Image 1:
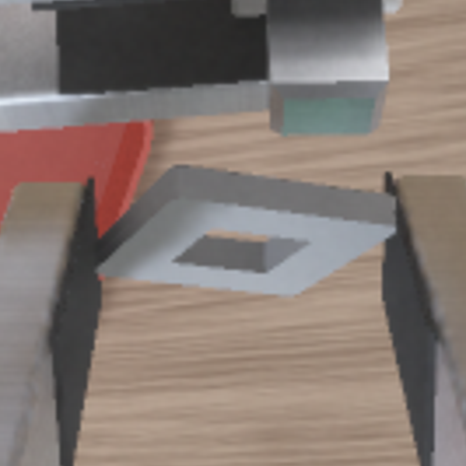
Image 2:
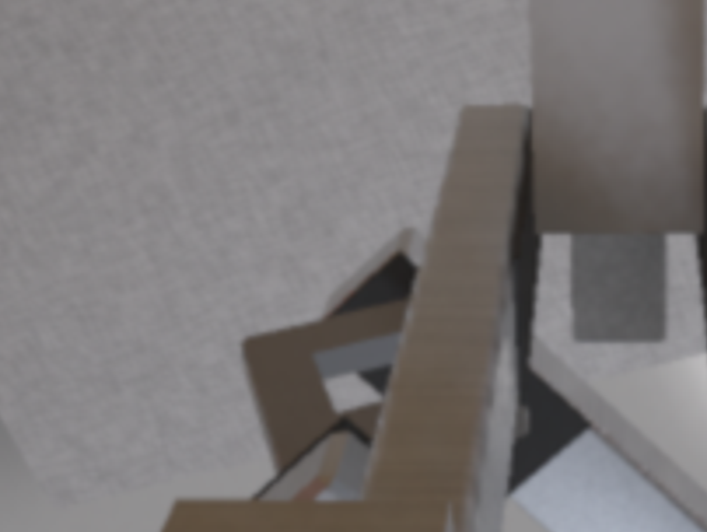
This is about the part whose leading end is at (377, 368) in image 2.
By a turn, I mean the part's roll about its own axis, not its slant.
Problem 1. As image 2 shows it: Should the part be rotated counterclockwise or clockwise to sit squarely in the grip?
Clockwise

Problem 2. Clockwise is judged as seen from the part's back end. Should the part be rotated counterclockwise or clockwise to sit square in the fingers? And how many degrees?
Counterclockwise, 25°
